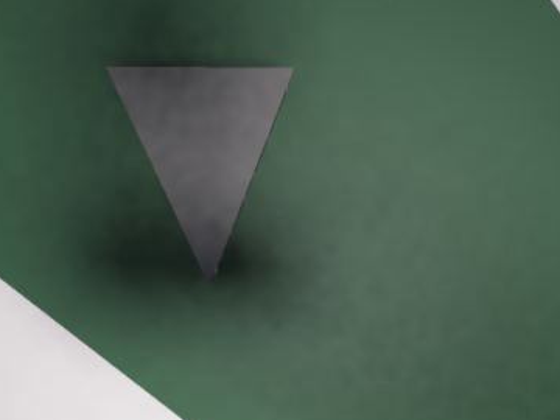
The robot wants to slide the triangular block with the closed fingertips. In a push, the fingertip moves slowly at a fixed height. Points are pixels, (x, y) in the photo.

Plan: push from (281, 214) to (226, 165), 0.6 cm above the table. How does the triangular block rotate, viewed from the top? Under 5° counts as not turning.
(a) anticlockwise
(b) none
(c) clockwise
b
